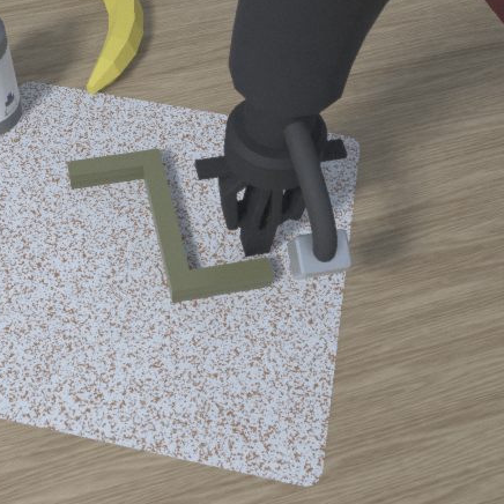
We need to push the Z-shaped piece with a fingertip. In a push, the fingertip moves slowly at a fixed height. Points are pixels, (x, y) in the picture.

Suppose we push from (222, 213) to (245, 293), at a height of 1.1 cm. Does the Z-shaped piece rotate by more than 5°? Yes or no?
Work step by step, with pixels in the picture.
In the picture, it goes mostly down.
The center of mass is at (165, 221).
The push's line passes right of the center of mass.
Pushing down, right of the center of mass, turns it clockwise.
Answer: Yes
